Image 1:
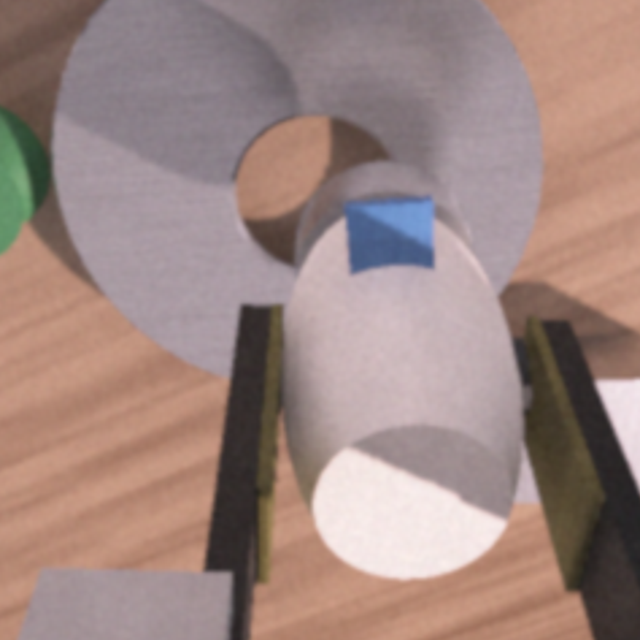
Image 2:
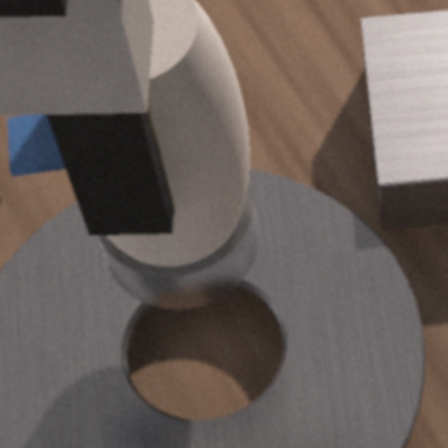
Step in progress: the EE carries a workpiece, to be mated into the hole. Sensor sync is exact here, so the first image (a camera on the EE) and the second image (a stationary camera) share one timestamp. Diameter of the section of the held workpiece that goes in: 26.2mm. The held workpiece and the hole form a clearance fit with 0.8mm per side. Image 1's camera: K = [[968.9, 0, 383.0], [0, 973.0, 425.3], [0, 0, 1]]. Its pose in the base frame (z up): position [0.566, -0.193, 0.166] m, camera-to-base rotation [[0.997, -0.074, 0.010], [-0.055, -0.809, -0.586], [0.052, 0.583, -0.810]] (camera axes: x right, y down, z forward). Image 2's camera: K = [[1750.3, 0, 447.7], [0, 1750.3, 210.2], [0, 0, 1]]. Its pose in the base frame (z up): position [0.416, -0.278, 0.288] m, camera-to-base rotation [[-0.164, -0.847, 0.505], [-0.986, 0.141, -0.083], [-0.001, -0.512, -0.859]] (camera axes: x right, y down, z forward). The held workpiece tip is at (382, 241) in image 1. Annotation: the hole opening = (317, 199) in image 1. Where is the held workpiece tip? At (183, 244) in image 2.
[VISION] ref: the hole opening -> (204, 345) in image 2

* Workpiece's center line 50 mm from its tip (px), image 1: (405, 436)
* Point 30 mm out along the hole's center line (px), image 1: (317, 282)
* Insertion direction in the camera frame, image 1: [-0.05, -0.58, 0.81]
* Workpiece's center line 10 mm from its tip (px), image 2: (175, 214)
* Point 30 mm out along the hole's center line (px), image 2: (181, 263)
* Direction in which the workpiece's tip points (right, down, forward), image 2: [0.00, 0.51, 0.86]
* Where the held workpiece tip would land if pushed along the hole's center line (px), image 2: (197, 296)
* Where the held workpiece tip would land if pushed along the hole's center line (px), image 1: (376, 193)
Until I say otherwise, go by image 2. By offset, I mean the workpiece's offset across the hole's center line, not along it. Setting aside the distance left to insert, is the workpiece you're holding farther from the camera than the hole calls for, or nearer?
Farther
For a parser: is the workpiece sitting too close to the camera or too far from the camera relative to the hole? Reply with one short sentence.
It is too far from the camera.
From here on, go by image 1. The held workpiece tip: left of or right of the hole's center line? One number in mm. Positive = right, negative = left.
10.0
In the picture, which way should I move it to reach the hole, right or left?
left
